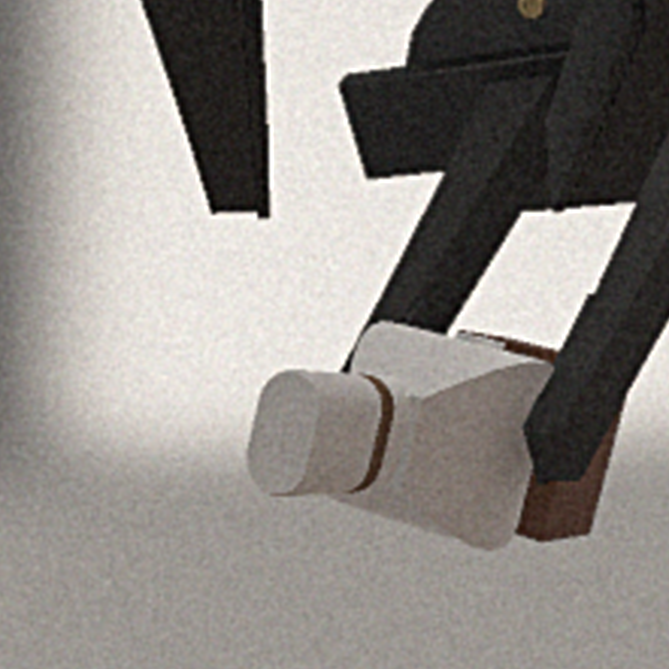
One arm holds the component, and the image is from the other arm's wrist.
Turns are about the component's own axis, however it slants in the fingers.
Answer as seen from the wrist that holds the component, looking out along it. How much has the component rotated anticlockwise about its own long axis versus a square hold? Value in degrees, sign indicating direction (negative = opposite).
15
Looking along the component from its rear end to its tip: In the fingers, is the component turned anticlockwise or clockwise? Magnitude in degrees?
Anticlockwise, 15 degrees
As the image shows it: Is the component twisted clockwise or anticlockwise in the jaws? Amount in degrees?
Clockwise, 15 degrees
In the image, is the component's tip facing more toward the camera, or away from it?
Toward
